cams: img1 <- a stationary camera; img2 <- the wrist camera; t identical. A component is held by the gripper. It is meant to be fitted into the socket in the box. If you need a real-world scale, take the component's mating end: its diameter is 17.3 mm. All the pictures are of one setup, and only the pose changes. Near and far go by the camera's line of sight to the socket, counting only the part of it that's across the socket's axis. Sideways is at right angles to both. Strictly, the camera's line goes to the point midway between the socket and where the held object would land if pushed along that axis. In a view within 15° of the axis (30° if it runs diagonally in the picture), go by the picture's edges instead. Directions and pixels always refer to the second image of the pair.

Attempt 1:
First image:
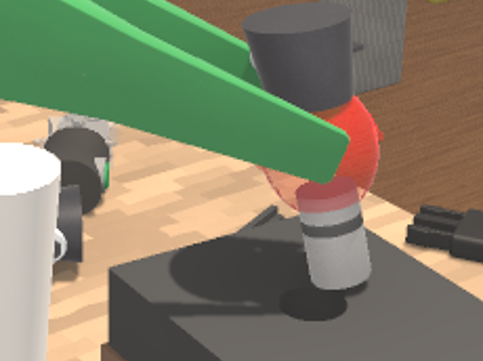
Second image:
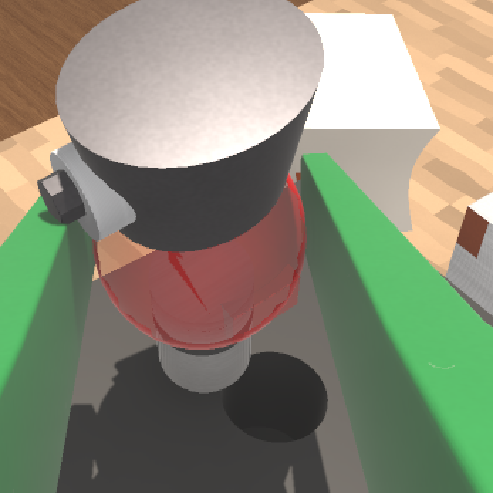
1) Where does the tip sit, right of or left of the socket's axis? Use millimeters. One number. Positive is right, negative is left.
-13.7

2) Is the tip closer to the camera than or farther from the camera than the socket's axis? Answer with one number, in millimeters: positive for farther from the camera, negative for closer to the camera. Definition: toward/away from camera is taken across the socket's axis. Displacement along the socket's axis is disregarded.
6.3
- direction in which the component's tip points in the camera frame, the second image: [0.01, 0.63, 0.78]

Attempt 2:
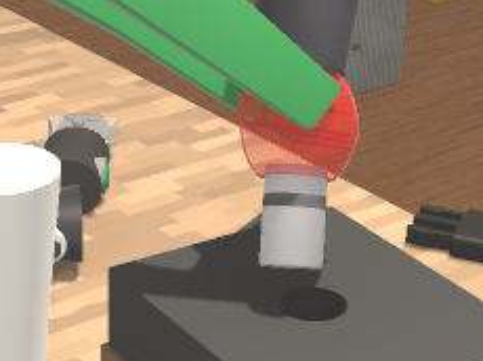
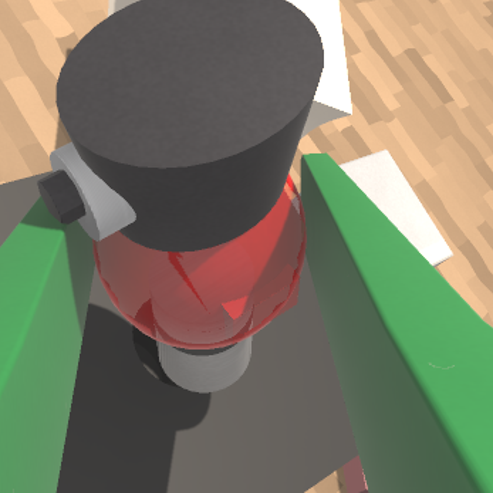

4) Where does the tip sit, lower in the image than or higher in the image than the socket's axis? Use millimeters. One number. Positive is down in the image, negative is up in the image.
4.8

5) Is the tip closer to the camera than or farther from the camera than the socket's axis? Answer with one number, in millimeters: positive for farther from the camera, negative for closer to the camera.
-4.4
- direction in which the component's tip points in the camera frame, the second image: [0.01, 0.63, 0.78]
